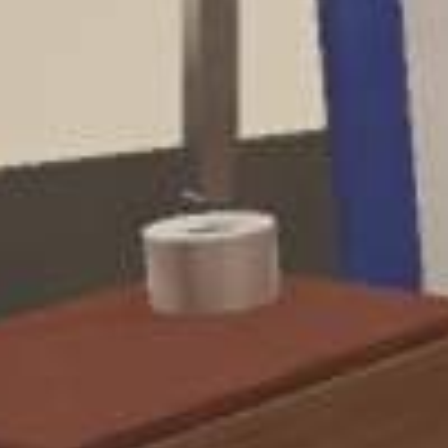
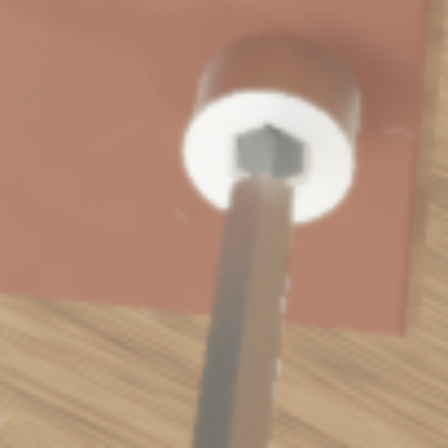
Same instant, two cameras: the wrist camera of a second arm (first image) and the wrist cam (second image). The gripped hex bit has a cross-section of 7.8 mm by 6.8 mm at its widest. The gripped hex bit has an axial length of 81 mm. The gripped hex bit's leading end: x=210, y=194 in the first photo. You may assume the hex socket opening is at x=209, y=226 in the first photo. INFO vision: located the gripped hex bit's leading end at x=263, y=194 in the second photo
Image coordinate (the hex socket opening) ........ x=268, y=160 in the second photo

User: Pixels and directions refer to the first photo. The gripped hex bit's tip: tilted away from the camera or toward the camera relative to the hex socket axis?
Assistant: Away
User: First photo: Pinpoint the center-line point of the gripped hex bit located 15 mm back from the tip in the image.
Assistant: x=210, y=87
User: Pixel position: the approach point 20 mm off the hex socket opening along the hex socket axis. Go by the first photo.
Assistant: x=195, y=82
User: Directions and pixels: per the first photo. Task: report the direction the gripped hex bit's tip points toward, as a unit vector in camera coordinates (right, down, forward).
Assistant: [-0.05, 0.96, 0.26]
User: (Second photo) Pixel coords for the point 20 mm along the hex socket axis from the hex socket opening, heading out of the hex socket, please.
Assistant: x=242, y=297
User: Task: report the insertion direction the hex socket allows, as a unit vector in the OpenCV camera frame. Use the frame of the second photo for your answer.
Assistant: [0.17, -0.56, 0.81]
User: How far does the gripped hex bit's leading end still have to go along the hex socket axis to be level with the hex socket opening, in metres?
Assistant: 0.0045 m
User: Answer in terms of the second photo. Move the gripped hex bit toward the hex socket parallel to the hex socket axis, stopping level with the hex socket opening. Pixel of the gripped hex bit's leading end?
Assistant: x=268, y=166
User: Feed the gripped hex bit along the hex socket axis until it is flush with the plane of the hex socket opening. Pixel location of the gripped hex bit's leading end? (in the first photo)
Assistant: x=213, y=226
